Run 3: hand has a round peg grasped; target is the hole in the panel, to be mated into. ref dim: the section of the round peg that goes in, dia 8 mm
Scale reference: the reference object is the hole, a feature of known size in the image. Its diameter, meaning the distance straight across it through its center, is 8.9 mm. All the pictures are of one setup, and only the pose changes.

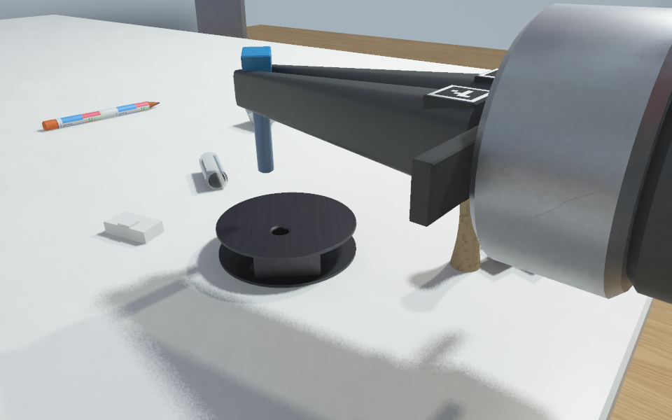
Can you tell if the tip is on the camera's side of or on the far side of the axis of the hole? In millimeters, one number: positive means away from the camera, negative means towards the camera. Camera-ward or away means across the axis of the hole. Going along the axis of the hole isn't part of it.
+12.2
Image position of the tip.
(266, 169)
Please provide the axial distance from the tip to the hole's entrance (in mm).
28.0 mm

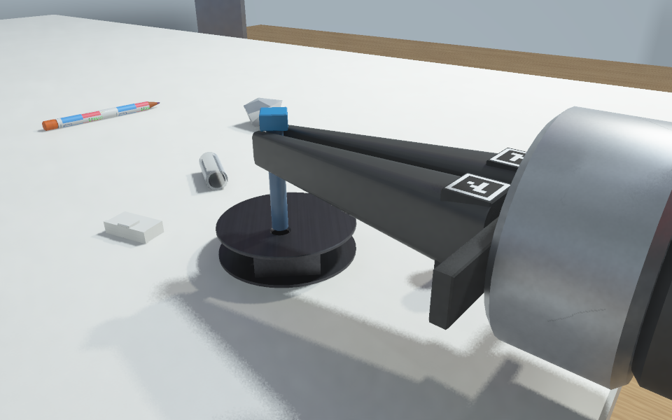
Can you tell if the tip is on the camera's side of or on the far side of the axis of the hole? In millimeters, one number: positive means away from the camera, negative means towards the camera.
0.0
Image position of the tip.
(280, 227)
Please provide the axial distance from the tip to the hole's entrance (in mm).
1.5 mm

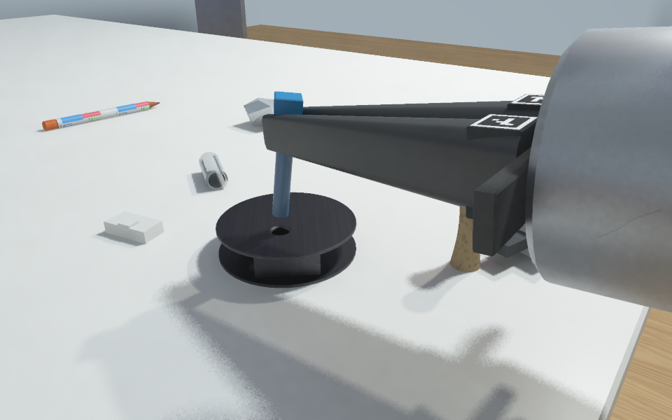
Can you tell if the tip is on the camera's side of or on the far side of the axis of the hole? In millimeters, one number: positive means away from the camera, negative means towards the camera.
-0.2
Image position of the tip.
(280, 214)
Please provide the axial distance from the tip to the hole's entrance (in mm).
8.8 mm

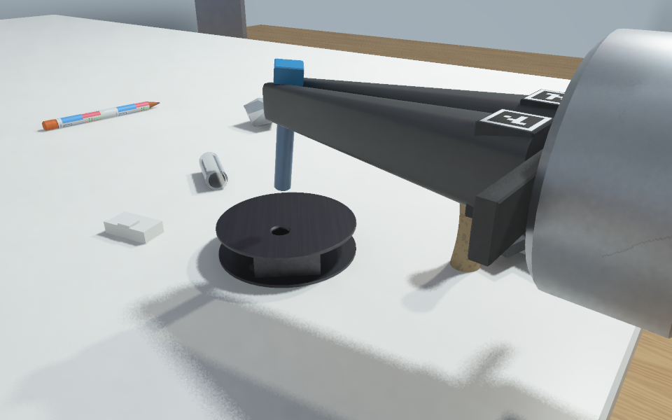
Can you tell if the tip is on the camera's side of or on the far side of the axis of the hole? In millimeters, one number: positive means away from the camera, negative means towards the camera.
-2.1
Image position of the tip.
(282, 187)
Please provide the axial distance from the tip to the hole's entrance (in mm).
24.1 mm

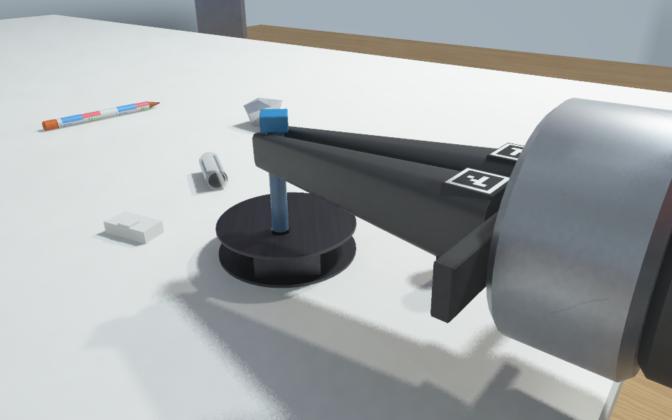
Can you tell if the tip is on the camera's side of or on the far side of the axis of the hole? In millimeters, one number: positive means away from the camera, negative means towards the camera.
-0.2
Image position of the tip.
(280, 229)
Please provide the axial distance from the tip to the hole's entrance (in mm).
0.7 mm
